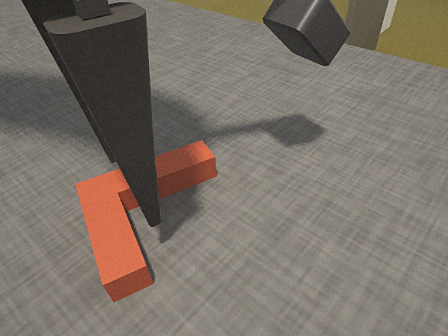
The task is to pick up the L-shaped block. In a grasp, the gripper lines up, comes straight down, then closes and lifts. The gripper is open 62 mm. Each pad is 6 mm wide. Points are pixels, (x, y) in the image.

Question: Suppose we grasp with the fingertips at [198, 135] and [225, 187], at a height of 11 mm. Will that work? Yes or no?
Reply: Yes
